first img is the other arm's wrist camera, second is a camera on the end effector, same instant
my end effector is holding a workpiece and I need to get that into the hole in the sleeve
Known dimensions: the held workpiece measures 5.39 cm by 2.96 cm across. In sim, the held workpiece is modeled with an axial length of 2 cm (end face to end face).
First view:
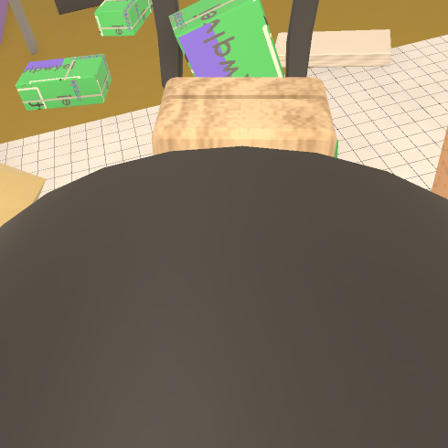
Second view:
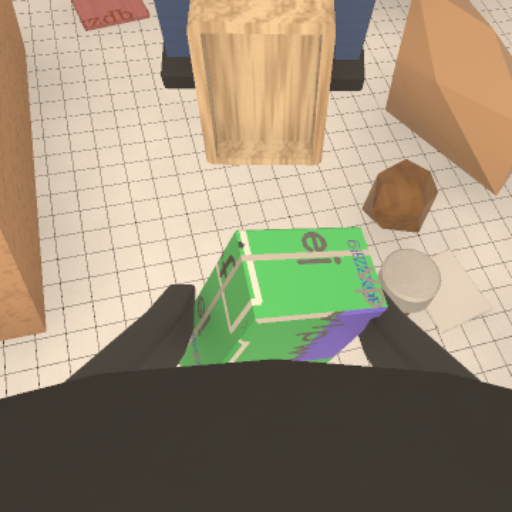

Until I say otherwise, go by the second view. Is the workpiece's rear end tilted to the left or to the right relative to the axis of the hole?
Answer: Right
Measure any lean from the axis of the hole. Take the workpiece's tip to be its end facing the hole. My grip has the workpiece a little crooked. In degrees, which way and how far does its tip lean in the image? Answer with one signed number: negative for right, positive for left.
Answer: 14°
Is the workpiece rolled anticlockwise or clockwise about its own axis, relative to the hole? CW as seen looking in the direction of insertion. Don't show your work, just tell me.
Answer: Clockwise
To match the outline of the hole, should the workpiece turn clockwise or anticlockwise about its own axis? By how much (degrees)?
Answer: 20° anticlockwise
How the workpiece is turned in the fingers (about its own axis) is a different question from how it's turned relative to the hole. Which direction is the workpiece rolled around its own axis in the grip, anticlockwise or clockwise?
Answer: Clockwise
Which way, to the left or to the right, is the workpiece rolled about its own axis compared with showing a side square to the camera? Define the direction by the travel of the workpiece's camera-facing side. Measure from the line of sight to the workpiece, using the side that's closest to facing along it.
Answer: Right
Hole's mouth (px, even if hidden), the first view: (241, 182)
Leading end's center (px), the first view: (243, 86)
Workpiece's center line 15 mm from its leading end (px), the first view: (234, 68)
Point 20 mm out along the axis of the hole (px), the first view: (242, 142)
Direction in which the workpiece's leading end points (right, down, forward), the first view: [0.16, 0.65, -0.75]
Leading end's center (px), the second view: (259, 284)
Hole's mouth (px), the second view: (263, 104)
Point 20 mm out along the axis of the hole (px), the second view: (261, 161)
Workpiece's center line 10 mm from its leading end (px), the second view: (268, 322)
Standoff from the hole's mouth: 56.2 mm
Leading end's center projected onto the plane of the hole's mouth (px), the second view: (263, 104)
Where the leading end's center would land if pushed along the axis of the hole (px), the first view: (241, 182)
